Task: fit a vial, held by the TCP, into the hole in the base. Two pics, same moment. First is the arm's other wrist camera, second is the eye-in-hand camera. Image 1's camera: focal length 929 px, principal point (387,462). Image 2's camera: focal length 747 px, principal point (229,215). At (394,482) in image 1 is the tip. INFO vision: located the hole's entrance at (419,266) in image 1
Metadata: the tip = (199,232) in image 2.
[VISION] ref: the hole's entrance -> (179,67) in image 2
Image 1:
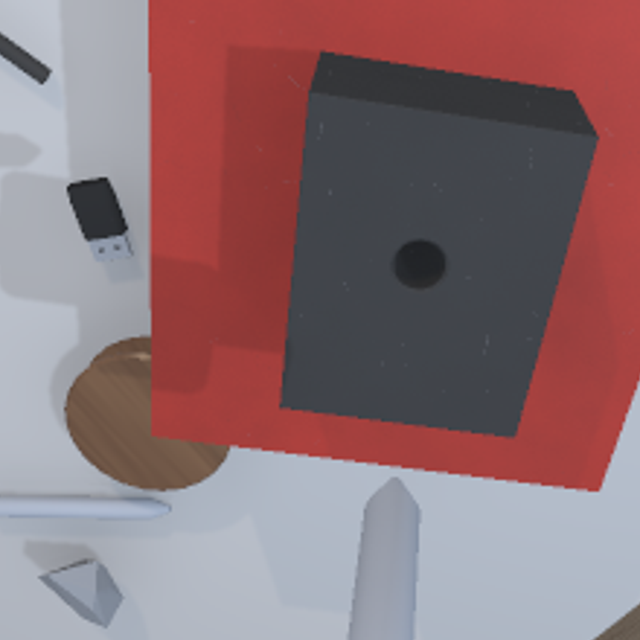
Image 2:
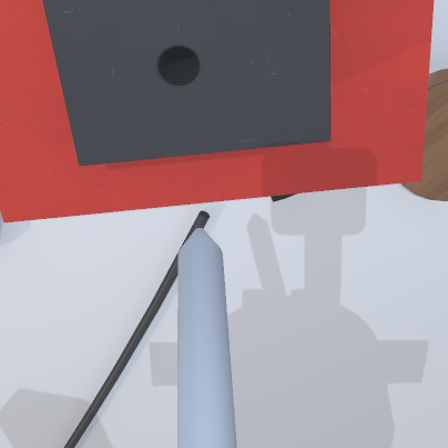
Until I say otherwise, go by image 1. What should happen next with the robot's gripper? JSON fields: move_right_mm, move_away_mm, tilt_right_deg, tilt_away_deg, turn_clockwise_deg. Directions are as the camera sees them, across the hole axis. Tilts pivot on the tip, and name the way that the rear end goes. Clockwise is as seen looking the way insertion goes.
{"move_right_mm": 5.8, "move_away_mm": -3.0, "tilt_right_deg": 3, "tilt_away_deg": 1, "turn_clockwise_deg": 0}
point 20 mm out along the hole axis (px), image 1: (420,302)
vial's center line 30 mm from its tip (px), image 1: (384,596)
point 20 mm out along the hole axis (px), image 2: (179,93)
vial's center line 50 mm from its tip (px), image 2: (205,406)
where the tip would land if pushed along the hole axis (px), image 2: (193,81)
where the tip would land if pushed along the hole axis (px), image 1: (397,278)
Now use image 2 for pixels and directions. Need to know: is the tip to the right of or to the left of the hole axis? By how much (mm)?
right, 4 mm
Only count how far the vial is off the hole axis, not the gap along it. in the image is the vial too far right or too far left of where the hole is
too far right
